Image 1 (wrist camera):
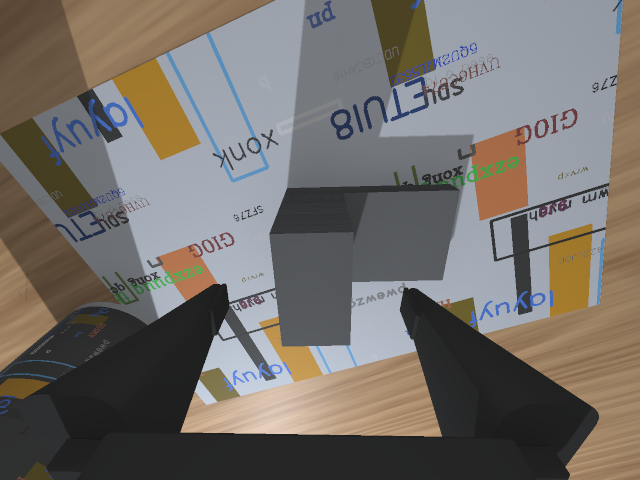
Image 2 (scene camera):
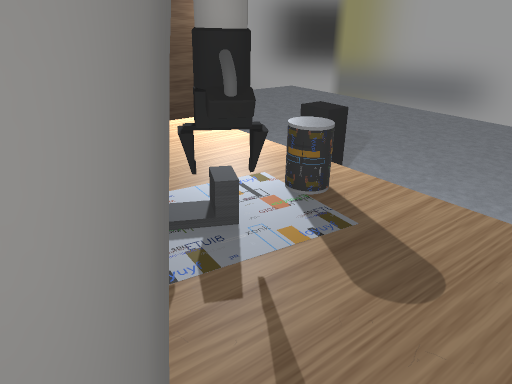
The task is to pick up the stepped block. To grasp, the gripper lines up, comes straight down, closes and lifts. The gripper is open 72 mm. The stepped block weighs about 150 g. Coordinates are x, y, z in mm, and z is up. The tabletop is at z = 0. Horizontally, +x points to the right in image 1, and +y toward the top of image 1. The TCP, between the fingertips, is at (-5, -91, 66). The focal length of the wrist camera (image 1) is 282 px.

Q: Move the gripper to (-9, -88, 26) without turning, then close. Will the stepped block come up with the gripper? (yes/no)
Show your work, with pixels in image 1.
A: Open fingertips: (243, 244) and (376, 247)
Their height above the table: 26 mm
Way in: clear.
The fingers overlap it by 39 mm from their tips.
Width at the pads: 32 mm
Once gripped, the pads press on it head-on.
Weight: about 150 g
Center of mass: (339, 250), 15 mm horizontally from the middle of where it's gripped
The pads can hold that.
Answer: yes

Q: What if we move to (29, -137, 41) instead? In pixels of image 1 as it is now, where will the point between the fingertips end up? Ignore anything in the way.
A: (376, 335)

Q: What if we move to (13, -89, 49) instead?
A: (353, 271)

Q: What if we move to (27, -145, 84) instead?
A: (386, 419)

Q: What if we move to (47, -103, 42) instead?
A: (417, 287)

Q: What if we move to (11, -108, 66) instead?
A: (352, 328)

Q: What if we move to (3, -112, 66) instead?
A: (333, 334)

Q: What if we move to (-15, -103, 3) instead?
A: (301, 250)

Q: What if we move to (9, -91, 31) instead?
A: (342, 255)
